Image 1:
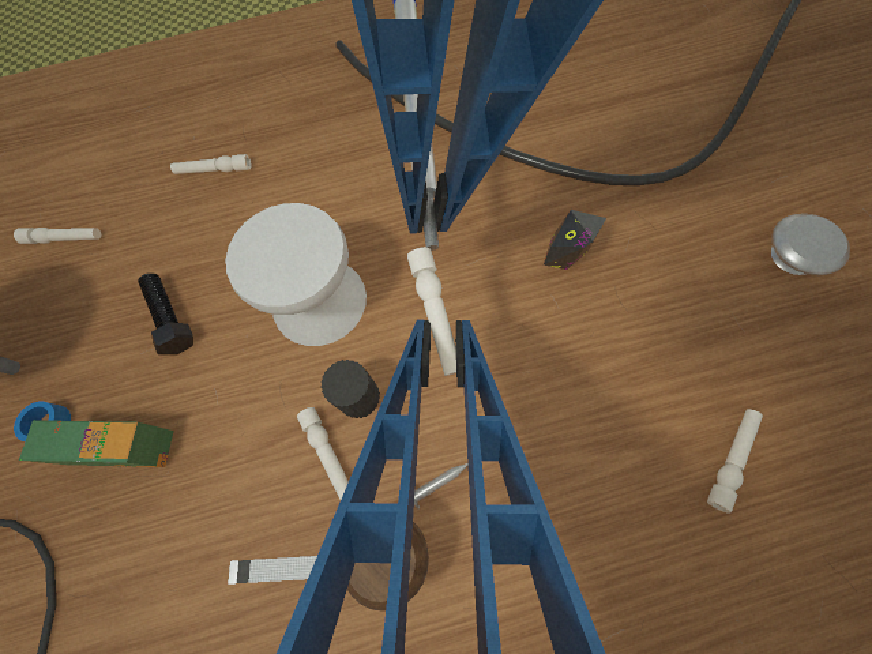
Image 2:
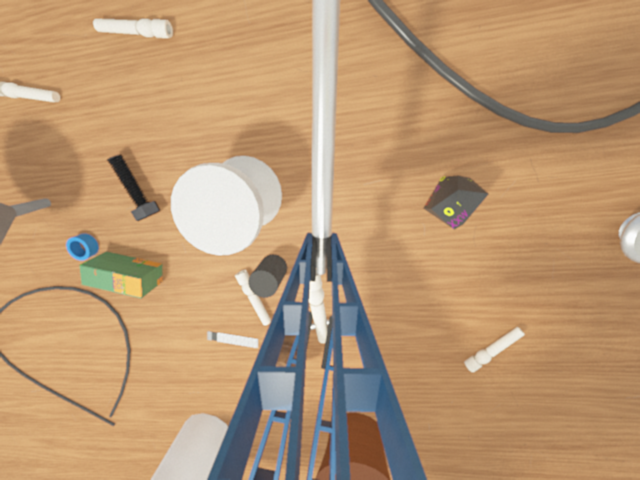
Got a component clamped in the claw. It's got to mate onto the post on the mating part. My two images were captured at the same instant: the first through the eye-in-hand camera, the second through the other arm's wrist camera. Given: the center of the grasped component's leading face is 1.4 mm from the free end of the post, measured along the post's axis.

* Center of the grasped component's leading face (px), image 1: (418, 252)
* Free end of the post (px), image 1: (432, 247)
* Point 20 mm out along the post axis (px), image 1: (437, 293)
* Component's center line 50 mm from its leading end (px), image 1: (452, 368)
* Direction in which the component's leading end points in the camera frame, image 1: [-0.27, -0.94, 0.20]
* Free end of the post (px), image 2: (321, 271)
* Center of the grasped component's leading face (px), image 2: (310, 272)
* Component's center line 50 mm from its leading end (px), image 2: (323, 336)
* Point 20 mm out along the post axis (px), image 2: (320, 299)
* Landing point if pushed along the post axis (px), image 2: (310, 270)
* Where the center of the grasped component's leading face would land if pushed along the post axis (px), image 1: (418, 249)
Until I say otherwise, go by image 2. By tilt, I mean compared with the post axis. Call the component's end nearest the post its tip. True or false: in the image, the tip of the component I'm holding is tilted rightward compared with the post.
False
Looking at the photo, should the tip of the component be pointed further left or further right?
It should be pointed further right.
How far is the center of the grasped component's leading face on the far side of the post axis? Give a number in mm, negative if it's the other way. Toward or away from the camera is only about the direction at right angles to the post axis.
0.8
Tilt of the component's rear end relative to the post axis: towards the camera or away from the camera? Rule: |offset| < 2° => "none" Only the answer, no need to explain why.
none
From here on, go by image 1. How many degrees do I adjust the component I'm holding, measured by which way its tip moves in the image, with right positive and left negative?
9°
